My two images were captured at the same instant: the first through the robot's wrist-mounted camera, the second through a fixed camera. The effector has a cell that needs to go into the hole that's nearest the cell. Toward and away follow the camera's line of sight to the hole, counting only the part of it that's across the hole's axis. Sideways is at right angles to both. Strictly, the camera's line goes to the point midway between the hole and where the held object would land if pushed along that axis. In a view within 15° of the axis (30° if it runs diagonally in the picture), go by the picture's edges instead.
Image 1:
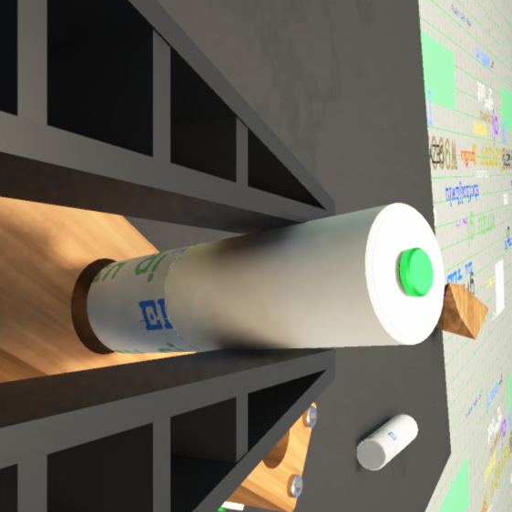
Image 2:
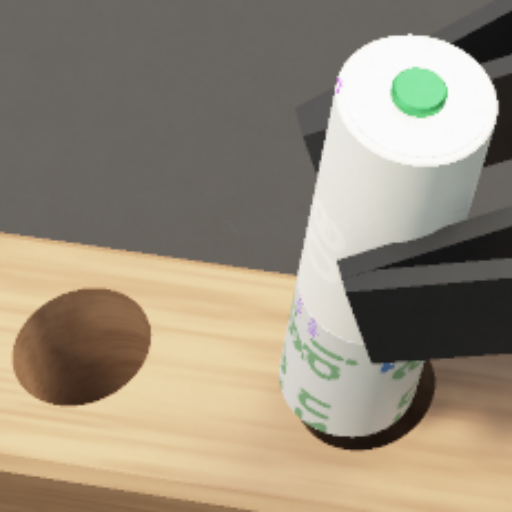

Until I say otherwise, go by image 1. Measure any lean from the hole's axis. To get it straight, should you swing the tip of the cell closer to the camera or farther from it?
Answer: closer

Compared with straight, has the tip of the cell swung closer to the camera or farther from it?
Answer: farther

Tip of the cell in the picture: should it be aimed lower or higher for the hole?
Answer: higher

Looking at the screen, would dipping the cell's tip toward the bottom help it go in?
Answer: No

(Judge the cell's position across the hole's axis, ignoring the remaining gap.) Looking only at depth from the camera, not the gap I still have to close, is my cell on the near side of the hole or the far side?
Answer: It's on the far side.
